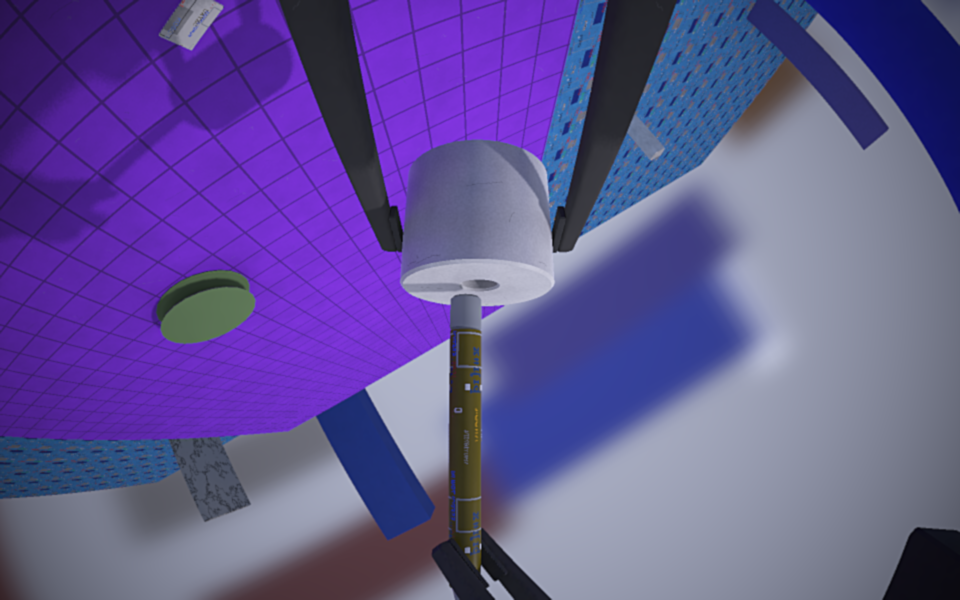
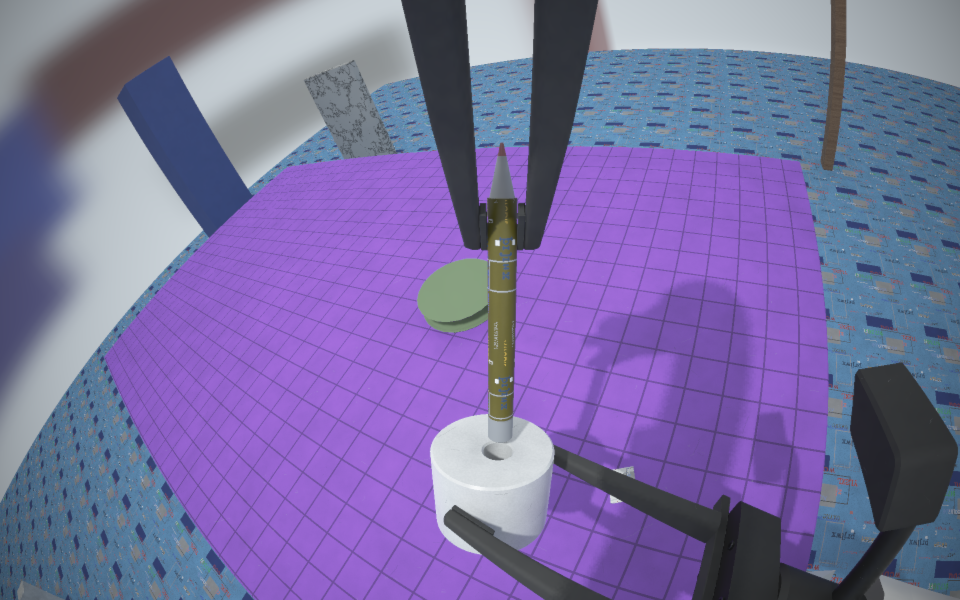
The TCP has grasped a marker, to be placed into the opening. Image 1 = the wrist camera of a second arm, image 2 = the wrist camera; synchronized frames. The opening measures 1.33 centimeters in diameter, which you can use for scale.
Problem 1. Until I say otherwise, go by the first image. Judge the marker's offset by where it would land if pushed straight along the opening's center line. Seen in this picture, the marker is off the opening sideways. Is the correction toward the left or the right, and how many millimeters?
Toward the right, 4.9 mm

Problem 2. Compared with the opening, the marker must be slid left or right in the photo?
Right

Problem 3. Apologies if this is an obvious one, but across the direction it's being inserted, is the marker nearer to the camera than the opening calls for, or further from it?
further

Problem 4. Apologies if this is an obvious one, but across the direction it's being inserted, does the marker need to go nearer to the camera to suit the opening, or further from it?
nearer

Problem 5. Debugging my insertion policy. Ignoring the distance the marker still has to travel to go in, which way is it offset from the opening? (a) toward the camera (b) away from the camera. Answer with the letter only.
b
